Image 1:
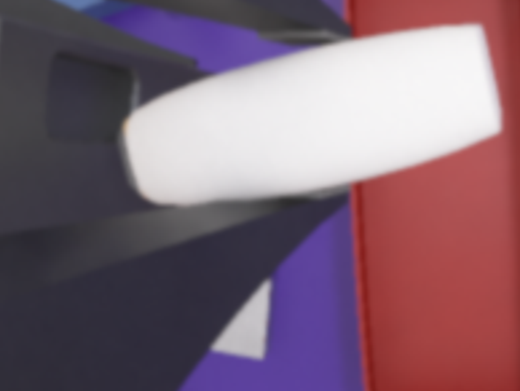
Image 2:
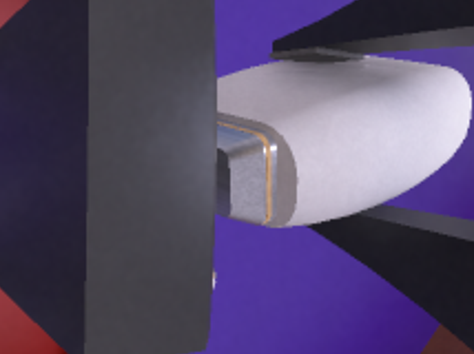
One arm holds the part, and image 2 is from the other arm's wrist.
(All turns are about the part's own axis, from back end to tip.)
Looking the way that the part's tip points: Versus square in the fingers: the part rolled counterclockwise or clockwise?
counterclockwise
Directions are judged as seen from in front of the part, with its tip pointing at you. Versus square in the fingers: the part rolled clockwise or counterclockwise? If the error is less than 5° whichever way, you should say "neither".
clockwise
